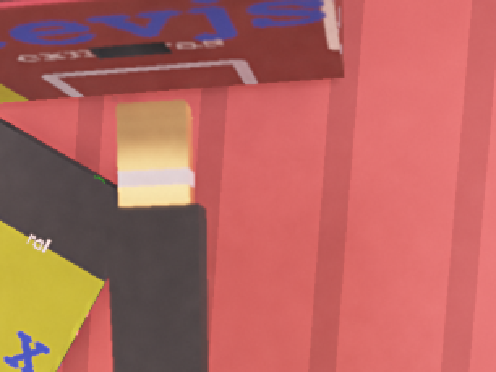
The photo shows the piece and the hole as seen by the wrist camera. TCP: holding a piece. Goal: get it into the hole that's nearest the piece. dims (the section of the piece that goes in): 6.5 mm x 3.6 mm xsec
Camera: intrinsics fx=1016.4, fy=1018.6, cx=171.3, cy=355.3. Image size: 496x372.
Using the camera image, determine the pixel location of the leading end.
[154, 105]
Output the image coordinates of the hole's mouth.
[130, 50]
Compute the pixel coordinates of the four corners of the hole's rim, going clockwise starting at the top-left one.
[86, 48], [163, 41], [173, 53], [99, 59]
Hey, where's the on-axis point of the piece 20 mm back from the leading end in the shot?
[160, 322]
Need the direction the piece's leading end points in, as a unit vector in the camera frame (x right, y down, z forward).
[-0.03, -1.00, -0.05]
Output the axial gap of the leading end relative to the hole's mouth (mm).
6 mm
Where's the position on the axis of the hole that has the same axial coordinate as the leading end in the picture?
[132, 111]
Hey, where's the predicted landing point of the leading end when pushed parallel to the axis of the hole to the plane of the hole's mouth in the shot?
[152, 42]
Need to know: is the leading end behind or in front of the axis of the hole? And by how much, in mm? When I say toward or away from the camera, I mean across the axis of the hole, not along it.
In front, 3 mm
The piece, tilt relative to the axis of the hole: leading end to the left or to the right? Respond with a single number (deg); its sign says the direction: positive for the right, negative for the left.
0.0
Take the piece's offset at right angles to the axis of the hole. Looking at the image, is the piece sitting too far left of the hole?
No
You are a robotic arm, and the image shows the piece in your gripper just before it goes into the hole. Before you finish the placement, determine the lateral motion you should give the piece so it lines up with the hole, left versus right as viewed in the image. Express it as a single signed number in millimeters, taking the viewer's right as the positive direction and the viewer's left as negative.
-2 mm
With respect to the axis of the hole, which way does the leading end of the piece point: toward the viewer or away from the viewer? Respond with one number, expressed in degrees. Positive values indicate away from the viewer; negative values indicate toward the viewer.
-0.2
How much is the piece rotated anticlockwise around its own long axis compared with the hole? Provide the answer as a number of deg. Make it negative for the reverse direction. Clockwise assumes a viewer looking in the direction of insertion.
-3.1
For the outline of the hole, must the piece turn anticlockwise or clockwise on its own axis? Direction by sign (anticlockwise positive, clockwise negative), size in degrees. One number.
3.1
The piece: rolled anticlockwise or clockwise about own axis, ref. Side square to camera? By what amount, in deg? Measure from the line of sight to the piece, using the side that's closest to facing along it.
Anticlockwise, 9.0°
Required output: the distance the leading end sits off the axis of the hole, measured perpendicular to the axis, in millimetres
4 mm
